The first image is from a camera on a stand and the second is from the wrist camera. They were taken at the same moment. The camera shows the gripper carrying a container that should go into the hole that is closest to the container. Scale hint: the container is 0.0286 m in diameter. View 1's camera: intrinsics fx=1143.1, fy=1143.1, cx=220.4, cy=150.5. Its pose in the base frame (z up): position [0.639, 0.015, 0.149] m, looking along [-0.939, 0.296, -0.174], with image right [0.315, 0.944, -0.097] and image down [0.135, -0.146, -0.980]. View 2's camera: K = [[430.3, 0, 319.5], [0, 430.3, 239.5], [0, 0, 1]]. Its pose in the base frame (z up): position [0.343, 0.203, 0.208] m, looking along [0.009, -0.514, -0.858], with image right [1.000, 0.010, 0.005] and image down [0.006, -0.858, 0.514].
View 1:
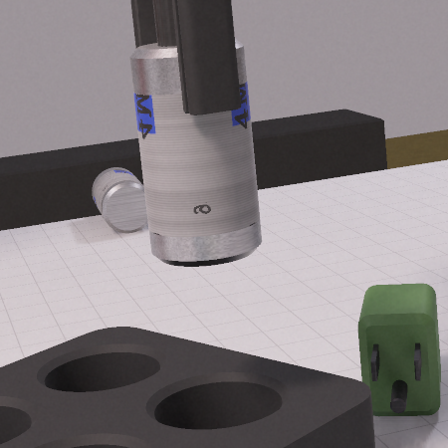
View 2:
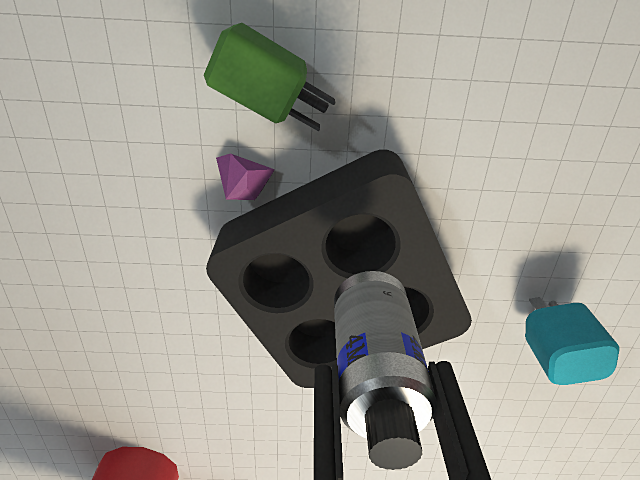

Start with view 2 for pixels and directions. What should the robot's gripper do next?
It's lined up and straight, so guide it straight in.

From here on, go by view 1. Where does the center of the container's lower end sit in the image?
(207, 252)

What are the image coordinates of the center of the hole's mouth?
(217, 399)

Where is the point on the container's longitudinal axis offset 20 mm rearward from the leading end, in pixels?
(199, 177)

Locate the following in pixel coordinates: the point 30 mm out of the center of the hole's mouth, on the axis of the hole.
(206, 290)

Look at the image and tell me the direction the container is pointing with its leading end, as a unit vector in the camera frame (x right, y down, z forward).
[0.10, 0.98, 0.17]

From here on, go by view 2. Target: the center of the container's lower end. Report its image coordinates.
(369, 297)

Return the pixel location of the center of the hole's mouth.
(360, 247)

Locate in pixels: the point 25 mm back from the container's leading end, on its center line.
(377, 342)

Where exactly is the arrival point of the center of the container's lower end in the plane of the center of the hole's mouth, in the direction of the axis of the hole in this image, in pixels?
(361, 245)

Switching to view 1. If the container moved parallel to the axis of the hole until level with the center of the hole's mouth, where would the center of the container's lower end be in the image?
(222, 397)
